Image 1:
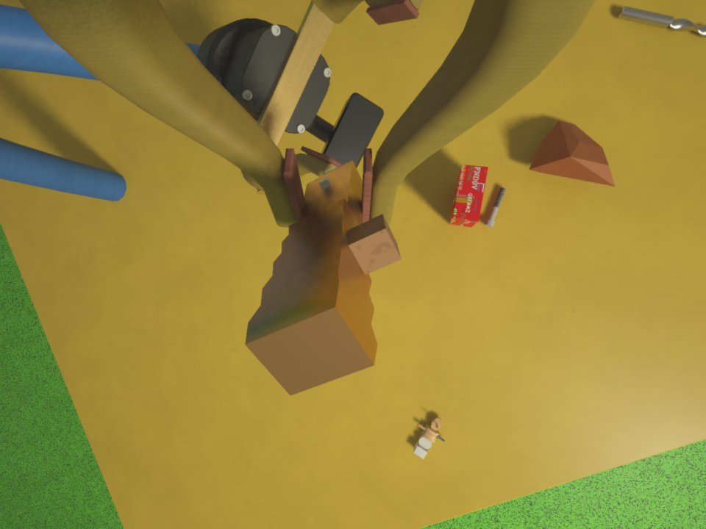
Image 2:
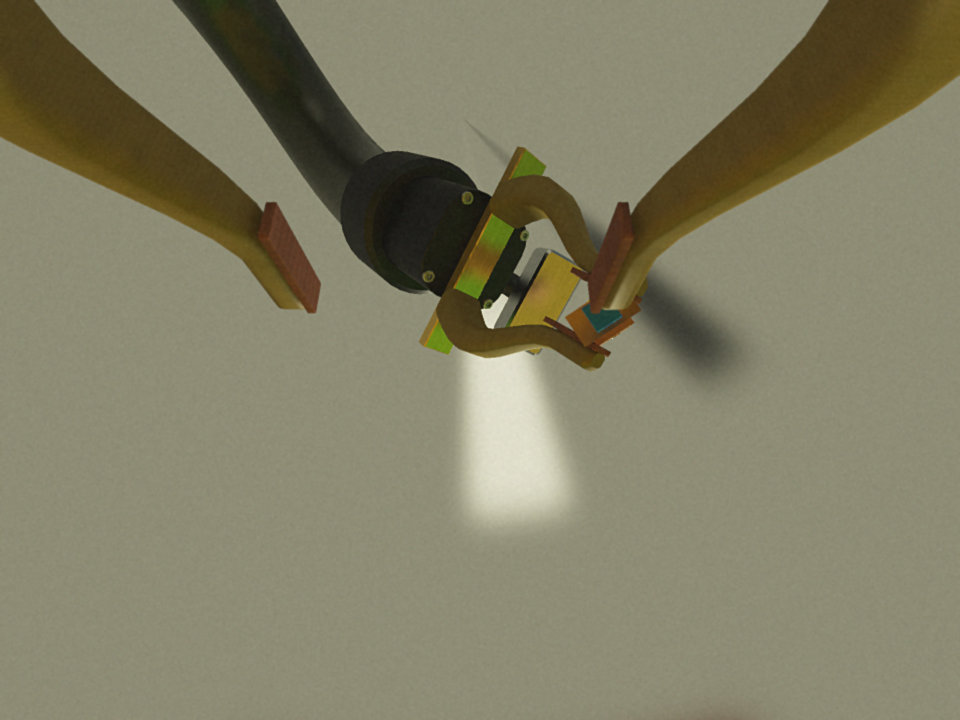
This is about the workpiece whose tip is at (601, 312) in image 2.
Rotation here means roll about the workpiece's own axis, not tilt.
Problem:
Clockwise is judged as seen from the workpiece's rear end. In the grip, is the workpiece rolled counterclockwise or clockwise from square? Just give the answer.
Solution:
counterclockwise
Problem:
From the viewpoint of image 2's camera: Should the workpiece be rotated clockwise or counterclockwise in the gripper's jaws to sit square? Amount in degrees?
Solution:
counterclockwise, 27°
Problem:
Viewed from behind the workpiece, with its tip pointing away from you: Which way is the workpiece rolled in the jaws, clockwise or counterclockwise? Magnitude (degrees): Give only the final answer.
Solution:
counterclockwise, 27°
